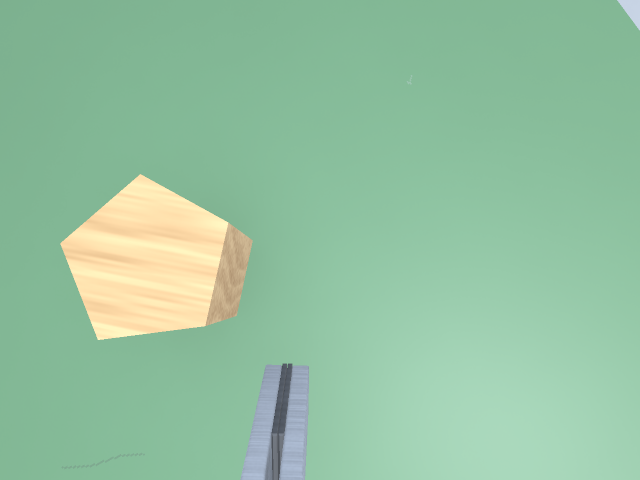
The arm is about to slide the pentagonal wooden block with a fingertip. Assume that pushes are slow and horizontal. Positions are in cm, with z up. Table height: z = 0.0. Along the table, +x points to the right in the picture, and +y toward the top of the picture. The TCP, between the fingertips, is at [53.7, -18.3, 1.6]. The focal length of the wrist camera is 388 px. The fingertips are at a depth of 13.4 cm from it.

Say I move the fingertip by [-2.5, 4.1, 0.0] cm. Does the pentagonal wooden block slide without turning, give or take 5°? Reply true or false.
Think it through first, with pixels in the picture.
The push goes from [287, 386] to [220, 267].
In the picture, it goes mostly up.
The center of mass is at [173, 264]. Projected to the push's height, it's at [179, 265].
The push's line passes right of the center of mass.
Pushing up, right of the center of mass, turns it counterclockwise.
Answer: false
